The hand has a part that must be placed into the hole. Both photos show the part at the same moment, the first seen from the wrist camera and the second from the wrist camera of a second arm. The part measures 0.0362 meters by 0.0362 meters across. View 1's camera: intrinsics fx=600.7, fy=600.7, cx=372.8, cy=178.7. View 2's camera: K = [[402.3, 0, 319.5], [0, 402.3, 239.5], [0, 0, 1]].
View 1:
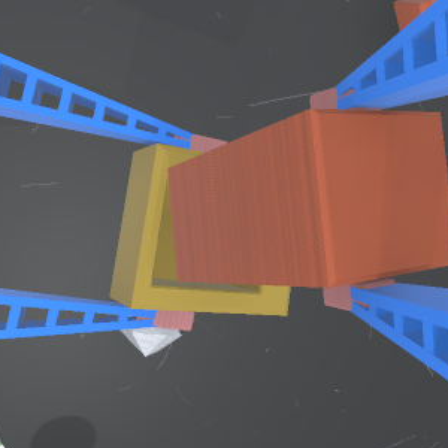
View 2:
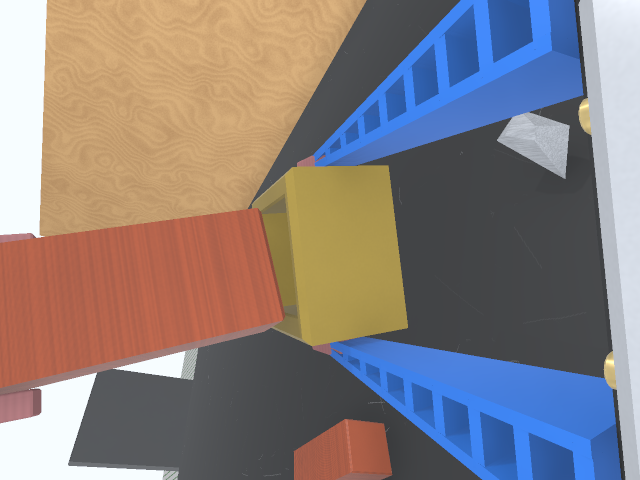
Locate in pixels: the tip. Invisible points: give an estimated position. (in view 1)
(224, 219)
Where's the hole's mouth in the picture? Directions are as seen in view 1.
(216, 234)
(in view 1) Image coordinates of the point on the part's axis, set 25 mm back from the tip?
(256, 214)
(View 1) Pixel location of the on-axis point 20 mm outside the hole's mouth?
(239, 235)
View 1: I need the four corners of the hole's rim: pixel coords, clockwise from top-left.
(170, 171), (273, 188), (259, 292), (152, 285)
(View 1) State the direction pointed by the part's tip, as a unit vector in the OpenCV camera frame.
[-0.59, 0.12, 0.80]
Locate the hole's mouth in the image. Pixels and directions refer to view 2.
(275, 258)
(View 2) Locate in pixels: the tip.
(264, 274)
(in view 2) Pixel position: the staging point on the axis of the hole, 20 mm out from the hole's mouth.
(217, 264)
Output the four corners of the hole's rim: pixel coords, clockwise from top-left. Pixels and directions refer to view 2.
(258, 214), (284, 196), (297, 316), (268, 308)
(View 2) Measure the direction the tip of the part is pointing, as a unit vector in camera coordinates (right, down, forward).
[0.93, -0.16, 0.34]
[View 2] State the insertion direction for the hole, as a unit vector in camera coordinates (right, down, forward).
[0.93, -0.08, 0.36]
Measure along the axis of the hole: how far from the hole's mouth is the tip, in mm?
4 mm
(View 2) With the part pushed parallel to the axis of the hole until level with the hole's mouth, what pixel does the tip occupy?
(276, 273)
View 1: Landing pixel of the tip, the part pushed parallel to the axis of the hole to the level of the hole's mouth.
(219, 219)
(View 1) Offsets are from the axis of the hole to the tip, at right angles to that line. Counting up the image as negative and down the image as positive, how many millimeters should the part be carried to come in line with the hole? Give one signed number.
+5 mm
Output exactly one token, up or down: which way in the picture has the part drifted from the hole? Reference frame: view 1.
up
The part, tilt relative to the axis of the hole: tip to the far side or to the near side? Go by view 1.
Near side
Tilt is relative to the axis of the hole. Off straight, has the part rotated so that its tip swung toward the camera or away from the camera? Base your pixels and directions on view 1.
Toward the camera
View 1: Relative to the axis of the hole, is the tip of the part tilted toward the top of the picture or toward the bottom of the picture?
Down
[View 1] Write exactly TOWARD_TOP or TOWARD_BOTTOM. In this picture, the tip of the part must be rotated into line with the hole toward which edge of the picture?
TOWARD_TOP
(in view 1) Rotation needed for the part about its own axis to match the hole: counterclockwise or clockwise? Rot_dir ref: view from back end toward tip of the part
Clockwise
